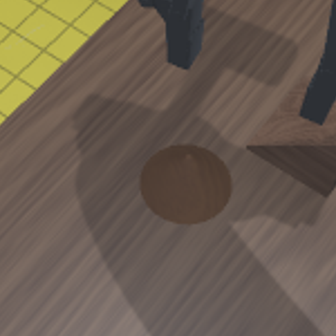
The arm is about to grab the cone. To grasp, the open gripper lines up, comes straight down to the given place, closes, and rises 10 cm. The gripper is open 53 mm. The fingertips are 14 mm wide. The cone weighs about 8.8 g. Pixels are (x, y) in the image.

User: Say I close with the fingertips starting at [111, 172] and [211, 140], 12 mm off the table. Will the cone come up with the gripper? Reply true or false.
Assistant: false
